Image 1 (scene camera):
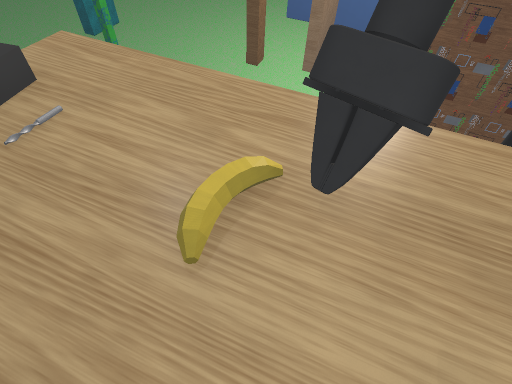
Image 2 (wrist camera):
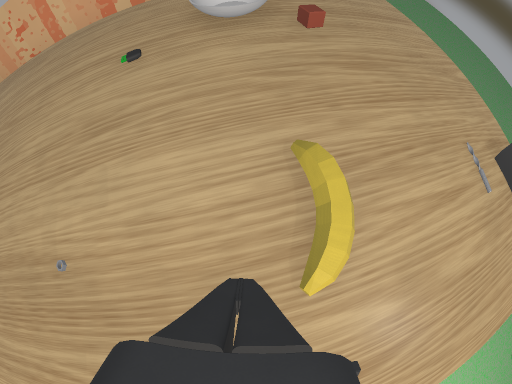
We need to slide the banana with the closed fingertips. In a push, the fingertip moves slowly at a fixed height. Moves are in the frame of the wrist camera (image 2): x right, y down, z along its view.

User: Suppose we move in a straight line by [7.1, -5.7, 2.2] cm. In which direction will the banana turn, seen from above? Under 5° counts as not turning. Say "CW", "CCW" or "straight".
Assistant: CCW

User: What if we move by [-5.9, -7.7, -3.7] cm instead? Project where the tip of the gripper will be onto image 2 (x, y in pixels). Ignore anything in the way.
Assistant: [122, 157]

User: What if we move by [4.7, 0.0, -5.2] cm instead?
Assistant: [337, 323]

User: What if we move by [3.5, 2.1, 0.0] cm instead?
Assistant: [294, 310]
